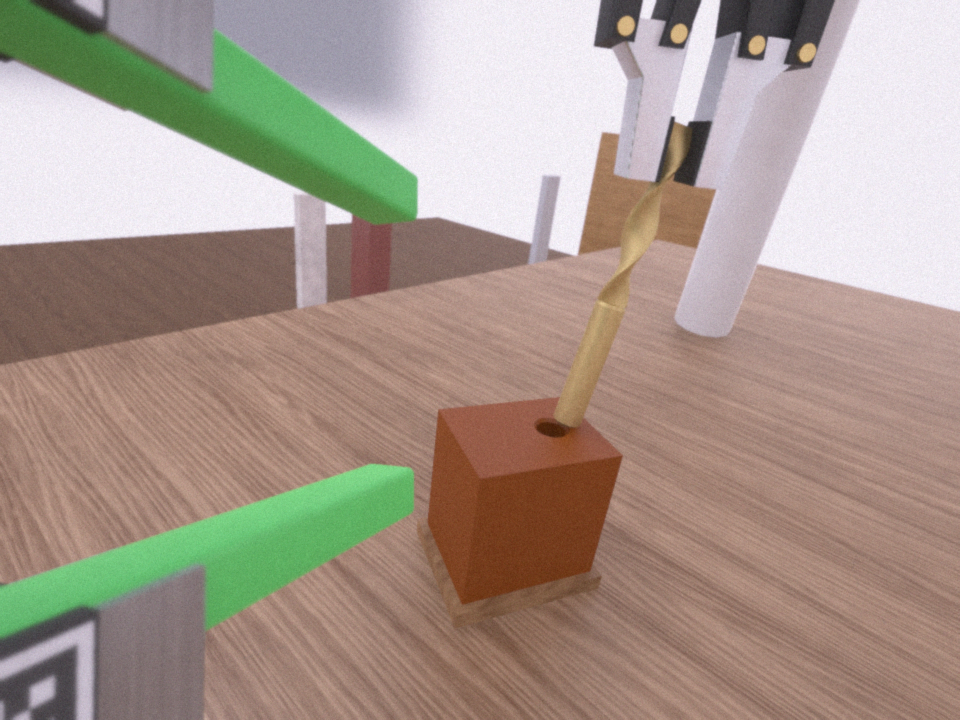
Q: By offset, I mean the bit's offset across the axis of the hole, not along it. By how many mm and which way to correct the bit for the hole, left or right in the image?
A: 5.0 mm left

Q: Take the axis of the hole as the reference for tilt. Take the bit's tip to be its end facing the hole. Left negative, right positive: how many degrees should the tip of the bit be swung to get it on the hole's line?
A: 7.9°

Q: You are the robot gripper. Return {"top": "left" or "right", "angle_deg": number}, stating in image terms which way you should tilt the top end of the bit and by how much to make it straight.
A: {"top": "left", "angle_deg": 7.9}

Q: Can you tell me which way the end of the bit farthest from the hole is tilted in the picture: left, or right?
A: Right

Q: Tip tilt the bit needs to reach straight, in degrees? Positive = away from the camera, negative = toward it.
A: +6.2°

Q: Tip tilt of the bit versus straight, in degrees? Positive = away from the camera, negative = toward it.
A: -6.2°

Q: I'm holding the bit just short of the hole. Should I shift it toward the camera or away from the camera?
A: I should shift it toward the camera.

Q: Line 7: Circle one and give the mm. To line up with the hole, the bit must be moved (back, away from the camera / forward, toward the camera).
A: Forward, toward the camera, 5.0 mm

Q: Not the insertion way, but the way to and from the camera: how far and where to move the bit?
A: 5.0 mm closer to the camera
